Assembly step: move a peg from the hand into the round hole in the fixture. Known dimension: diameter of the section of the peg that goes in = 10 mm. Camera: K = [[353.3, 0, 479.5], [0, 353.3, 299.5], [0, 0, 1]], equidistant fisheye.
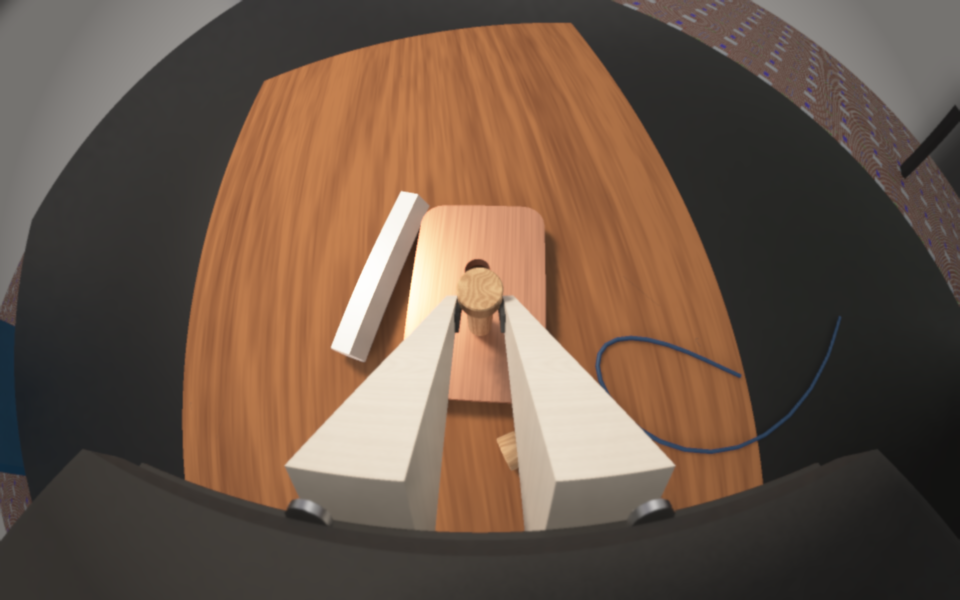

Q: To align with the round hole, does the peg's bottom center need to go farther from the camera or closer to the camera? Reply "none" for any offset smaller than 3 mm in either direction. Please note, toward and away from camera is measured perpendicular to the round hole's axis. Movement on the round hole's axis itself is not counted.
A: Farther
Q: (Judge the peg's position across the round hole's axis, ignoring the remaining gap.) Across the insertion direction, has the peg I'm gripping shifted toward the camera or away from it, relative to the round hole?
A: It has shifted toward the camera.
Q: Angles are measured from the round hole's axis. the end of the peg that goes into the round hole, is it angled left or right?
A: left
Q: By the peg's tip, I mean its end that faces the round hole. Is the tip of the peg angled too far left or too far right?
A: Too far left
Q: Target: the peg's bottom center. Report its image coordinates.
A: [479, 324]
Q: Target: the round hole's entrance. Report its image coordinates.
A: [477, 270]
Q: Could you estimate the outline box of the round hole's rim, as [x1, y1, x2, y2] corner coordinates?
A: [464, 258, 490, 282]
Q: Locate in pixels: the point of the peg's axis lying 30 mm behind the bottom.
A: [479, 299]
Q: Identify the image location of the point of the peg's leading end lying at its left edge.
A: [468, 326]
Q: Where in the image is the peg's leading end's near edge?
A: [481, 335]
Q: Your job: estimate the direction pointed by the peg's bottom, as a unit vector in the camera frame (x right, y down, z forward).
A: [0.00, 0.35, 0.94]
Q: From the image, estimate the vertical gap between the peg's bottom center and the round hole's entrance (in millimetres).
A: 0.5 mm
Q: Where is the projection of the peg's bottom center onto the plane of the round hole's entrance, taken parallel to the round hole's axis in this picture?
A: [480, 324]
